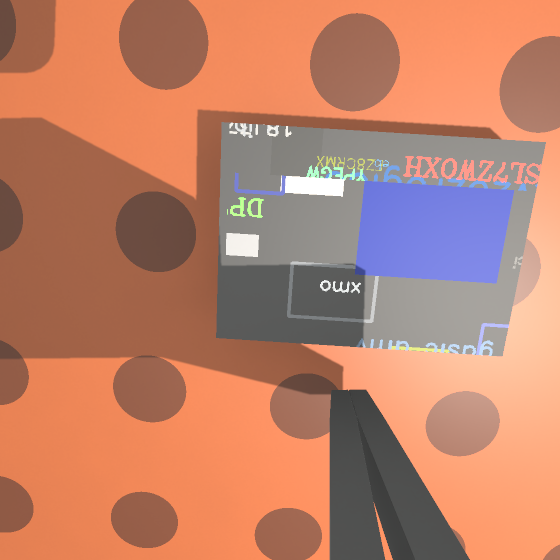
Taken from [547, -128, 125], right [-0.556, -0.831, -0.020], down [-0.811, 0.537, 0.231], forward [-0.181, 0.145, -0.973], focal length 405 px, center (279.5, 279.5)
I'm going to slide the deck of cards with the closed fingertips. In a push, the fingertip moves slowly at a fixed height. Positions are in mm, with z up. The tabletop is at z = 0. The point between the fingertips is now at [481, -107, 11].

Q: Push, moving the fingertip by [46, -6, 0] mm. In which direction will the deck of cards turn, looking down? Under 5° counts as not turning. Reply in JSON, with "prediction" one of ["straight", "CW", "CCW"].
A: {"prediction": "CW"}

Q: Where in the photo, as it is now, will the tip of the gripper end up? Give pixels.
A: [281, 272]

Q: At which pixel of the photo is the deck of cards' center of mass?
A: [364, 242]

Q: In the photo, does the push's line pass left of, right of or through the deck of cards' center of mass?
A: Left of it

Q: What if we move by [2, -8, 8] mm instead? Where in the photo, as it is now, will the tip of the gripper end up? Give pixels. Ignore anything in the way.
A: [372, 402]

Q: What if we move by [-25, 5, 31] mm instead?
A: [404, 556]
